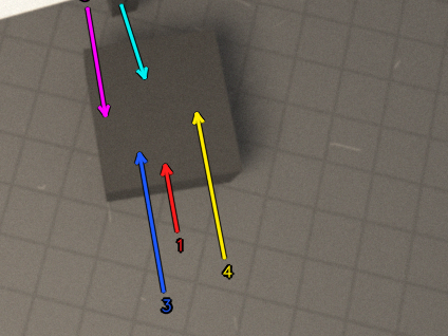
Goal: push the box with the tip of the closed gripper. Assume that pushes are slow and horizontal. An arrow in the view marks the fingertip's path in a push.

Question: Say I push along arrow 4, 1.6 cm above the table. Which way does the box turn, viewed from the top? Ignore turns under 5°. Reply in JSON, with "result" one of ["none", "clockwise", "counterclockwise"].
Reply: {"result": "counterclockwise"}
